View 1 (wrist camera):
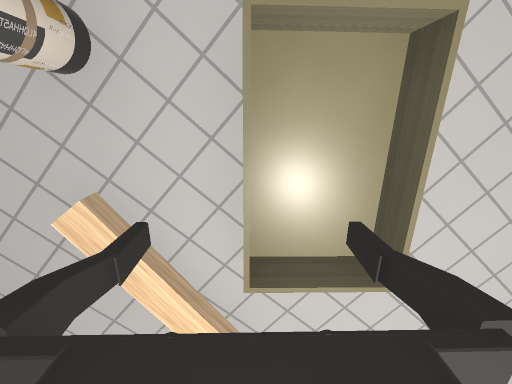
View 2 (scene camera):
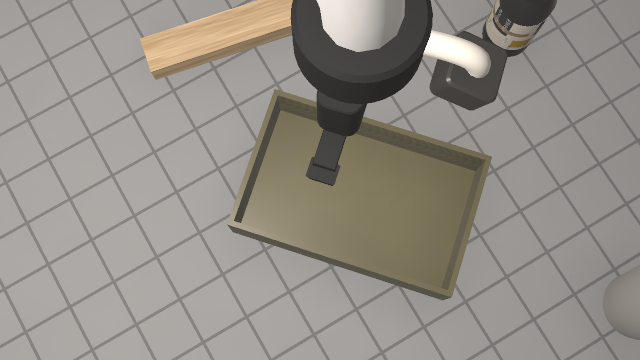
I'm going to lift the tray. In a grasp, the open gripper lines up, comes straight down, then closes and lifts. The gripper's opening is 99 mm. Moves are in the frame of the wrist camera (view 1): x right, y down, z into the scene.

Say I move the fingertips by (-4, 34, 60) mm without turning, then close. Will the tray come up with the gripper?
No

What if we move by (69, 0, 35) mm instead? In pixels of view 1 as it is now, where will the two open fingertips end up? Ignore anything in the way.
(281, 224) and (432, 223)

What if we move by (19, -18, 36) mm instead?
(203, 195) and (355, 195)

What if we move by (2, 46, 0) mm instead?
(154, 326) and (351, 323)

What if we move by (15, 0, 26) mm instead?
(194, 226) and (356, 225)

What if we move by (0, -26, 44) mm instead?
(178, 183) and (323, 184)

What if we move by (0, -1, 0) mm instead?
(149, 231) and (347, 230)
